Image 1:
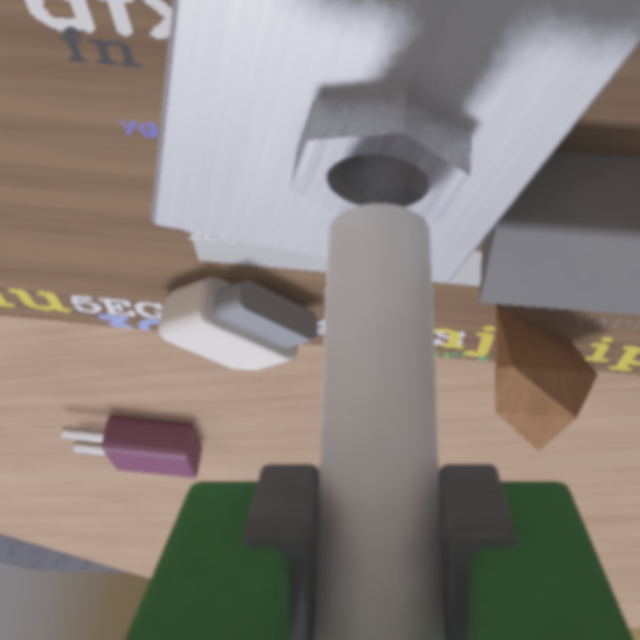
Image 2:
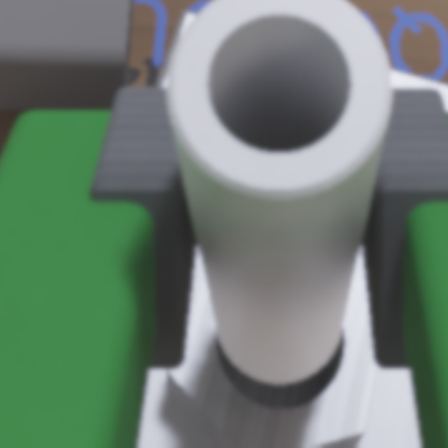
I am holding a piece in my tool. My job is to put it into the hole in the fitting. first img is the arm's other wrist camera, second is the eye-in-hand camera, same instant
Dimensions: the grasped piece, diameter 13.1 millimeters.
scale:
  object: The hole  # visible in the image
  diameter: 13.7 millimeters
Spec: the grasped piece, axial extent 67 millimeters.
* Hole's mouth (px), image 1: (377, 183)
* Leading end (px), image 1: (379, 233)
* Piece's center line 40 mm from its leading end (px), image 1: (379, 555)
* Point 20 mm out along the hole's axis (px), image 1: (363, 324)
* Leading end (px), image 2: (279, 312)
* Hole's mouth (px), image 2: (281, 338)
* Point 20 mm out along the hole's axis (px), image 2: (300, 279)
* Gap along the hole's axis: 7.1 mm
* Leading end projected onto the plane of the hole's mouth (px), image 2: (273, 332)
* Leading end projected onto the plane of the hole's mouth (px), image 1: (384, 186)
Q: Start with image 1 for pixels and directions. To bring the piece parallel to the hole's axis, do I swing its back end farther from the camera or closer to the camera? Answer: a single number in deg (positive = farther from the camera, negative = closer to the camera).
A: 5
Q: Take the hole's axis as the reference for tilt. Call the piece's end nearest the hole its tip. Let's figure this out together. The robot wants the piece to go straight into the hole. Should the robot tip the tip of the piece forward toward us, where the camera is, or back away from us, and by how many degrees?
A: Forward toward us, 5 degrees.
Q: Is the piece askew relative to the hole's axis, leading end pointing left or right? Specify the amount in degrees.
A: Left, 5°
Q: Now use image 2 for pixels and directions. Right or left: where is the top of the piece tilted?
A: left
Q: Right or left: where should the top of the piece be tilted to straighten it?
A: right
